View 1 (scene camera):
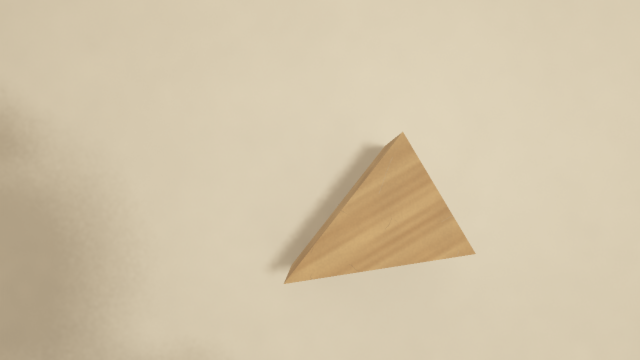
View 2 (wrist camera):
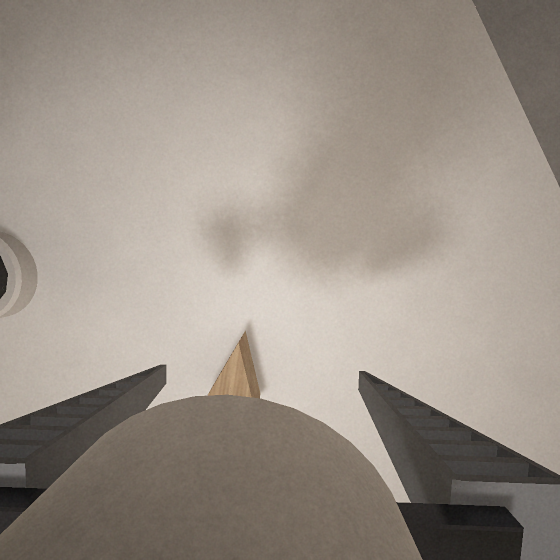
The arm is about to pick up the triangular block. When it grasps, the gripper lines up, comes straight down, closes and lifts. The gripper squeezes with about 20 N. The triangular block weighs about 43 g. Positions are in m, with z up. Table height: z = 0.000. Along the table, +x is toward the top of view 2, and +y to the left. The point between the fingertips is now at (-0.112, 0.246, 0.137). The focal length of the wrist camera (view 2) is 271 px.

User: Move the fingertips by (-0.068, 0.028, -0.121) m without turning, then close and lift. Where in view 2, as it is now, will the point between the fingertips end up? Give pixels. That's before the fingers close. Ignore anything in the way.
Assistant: (244, 389)

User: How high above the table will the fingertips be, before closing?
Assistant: 0.016 m

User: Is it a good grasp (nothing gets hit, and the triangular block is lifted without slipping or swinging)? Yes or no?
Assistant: Yes

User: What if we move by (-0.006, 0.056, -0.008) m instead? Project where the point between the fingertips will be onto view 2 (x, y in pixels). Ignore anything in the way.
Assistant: (163, 381)

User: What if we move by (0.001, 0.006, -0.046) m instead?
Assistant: (258, 345)

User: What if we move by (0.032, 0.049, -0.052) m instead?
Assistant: (198, 300)

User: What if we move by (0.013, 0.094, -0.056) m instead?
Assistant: (139, 324)

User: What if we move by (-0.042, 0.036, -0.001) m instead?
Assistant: (196, 451)

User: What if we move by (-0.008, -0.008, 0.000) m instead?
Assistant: (278, 391)

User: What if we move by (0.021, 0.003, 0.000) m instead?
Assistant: (255, 337)

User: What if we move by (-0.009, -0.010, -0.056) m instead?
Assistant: (282, 356)
